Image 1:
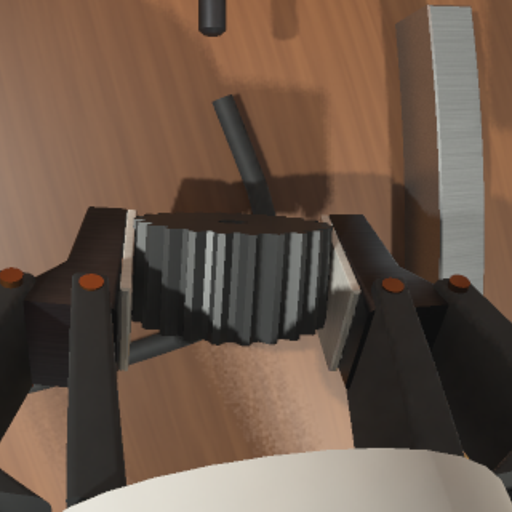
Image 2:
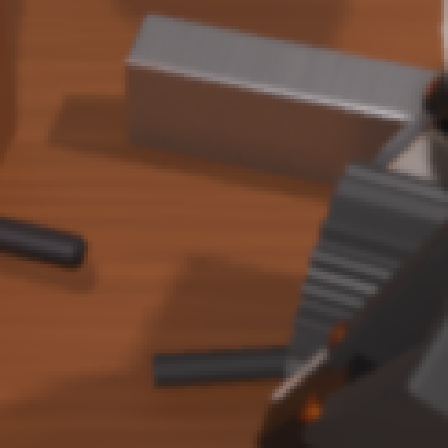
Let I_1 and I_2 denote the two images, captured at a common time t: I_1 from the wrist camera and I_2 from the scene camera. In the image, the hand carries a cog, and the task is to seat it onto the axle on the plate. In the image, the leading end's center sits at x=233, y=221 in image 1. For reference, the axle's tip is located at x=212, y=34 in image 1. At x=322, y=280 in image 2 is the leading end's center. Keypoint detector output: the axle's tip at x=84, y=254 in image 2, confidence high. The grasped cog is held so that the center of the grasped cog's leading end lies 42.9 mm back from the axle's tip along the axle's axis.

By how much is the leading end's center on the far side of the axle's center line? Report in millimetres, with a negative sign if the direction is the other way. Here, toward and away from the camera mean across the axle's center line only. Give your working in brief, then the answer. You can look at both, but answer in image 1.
Image 1: leading end at x=233, y=221, axle at x=212, y=34
Image 2: leading end at x=322, y=280, axle at x=84, y=254
Let g be the gap along the axis, d the offset away from image 1's camera, and s the offset to the right in image 1
s ≈ 4.5 mm
In image 1 it looks 41.3 mm out along the axis: 0.98 g + 0.22 d = 41.3
In image 2 it looks -5.1 mm across the axis (down is positive): 0.51 d - 0.86 s = -5.1
Solving: g = 42.7 mm, d = -2.4 mm
Final answer: -2.4

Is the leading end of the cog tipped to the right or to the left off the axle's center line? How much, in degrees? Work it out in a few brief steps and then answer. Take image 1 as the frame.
Leading end at x=233, y=221
20 mm back along its center line: x=228, y=308
If it were straight, that would be at x=232, y=308
The difference has a component of 3.9 px to the left
At about 4.44 px/mm, that's 3.9 / 4.44 = 0.9 mm
Its back end leans asin(0.9 / 20) = 3° that way, so its leading end points to the right
Final answer: 3° right

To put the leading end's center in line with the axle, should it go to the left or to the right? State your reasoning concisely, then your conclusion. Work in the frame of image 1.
Leading end at x=233, y=221, axle at x=212, y=34
Gap along the axis ≈ 42.9 mm
Pushed straight on, it lands at x=232, y=32
Its miss has a component of 19.6 px to the right
Scale that way ≈ 4.32 px/mm
Offset = 19.6 / 4.32 = 4.5 mm
Final answer: left
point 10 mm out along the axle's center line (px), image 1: x=212, y=77
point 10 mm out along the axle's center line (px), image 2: x=137, y=267
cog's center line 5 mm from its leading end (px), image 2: x=349, y=288
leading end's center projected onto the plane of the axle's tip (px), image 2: x=91, y=226
